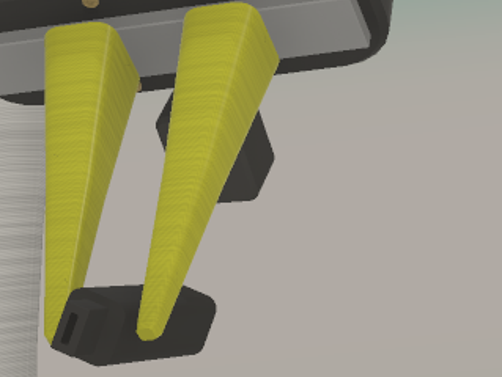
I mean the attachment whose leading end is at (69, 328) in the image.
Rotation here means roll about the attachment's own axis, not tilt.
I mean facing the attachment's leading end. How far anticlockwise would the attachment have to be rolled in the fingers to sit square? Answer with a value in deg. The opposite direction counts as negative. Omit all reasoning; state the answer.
27
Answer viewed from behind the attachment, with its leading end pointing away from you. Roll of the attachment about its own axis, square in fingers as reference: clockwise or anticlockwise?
anticlockwise
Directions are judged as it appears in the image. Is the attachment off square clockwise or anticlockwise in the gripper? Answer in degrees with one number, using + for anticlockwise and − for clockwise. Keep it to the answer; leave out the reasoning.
-27
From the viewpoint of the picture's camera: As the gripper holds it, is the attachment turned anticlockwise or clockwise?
clockwise
